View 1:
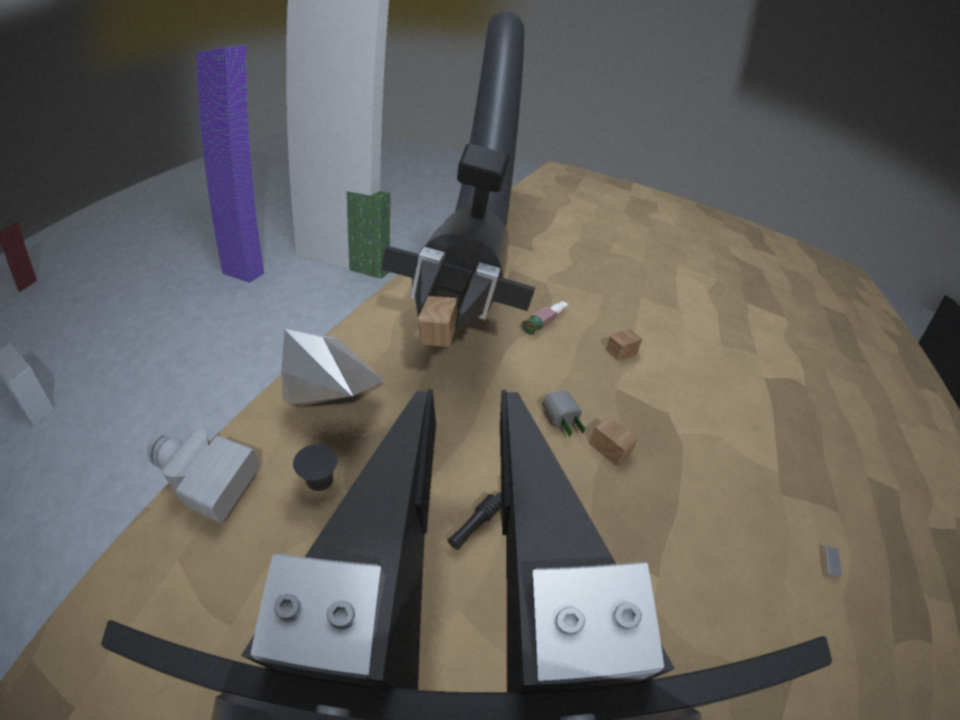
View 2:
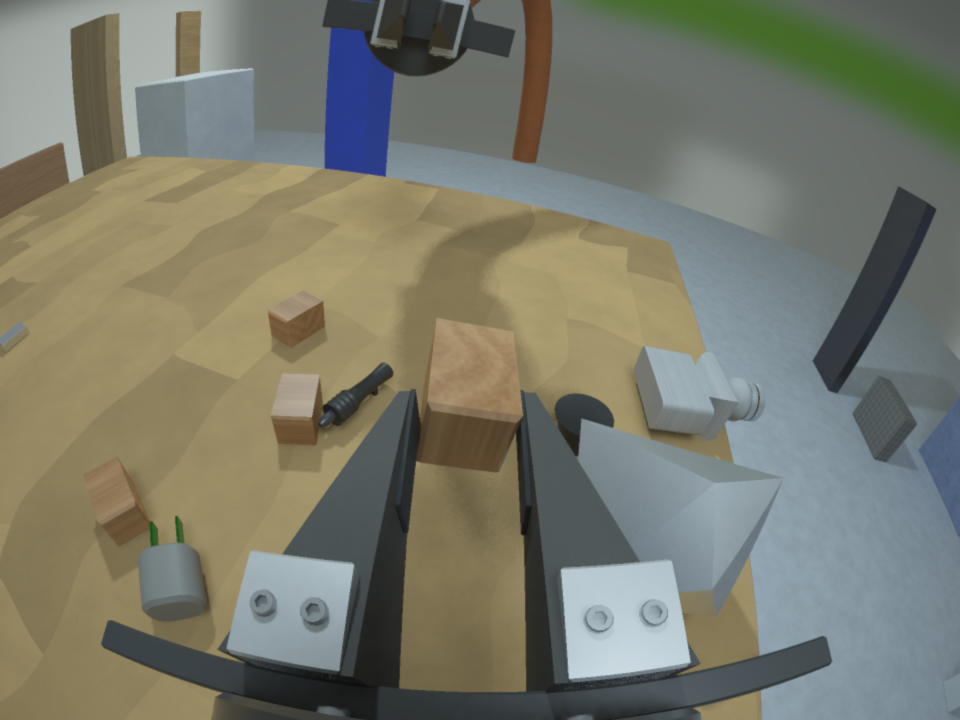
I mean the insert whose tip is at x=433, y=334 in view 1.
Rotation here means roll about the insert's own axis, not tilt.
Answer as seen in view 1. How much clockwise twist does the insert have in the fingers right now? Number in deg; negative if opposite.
-12

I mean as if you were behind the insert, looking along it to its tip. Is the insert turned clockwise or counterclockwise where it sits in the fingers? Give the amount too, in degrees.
clockwise, 12°

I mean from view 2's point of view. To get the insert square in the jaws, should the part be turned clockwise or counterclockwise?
counterclockwise

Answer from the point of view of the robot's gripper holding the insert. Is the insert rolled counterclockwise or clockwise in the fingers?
clockwise
